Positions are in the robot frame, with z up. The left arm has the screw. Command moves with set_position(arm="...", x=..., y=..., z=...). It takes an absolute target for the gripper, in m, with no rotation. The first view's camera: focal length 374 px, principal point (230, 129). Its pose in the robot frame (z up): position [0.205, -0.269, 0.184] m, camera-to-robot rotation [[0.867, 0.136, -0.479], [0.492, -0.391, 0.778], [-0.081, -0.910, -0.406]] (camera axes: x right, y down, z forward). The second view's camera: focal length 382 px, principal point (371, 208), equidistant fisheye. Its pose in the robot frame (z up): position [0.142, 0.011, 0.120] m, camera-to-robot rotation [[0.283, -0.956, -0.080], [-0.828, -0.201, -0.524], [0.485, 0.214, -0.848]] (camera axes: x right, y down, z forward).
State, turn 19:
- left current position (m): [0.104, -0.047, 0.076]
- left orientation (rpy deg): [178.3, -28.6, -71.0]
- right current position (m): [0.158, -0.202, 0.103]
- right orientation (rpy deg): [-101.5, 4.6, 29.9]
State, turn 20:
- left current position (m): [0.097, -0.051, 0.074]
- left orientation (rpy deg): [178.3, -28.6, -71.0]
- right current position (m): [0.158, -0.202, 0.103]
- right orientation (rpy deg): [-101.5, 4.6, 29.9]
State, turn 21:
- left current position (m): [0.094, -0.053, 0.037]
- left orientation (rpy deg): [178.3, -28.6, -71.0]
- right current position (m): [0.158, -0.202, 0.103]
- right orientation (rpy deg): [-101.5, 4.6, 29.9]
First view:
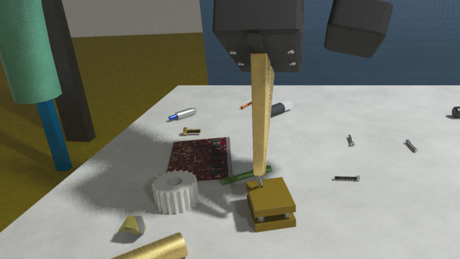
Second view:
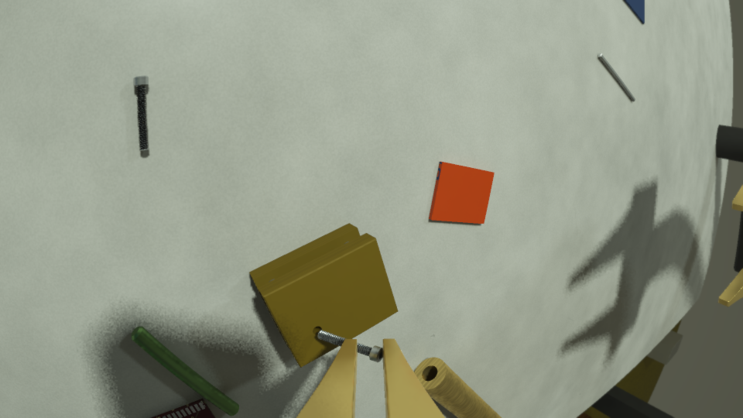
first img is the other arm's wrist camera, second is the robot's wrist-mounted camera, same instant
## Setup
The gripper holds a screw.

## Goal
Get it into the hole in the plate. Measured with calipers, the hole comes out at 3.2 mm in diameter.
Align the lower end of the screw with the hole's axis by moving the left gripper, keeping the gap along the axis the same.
set_position(arm="left", x=0.094, y=-0.053, z=0.037)
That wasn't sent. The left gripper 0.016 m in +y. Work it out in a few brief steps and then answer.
Now at [0.094, -0.053, 0.037]
Move by [0.000, 0.016, 0.000]
x: 0.094 + 0.000 = 0.094
y: -0.053 + 0.016 = -0.037
z: 0.037 + 0.000 = 0.037
So: set_position(arm="left", x=0.094, y=-0.037, z=0.037)
